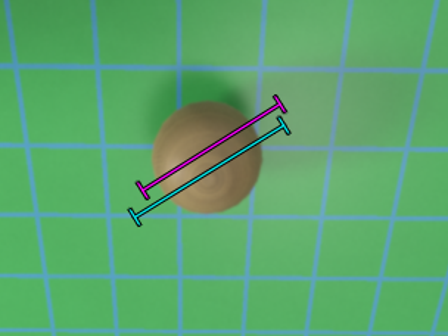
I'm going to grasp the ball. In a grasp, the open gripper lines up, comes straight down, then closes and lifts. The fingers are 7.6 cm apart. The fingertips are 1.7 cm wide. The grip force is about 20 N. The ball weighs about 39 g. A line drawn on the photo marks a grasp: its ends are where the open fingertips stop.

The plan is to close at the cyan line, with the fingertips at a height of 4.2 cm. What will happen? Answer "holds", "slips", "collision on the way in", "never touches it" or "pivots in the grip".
slips
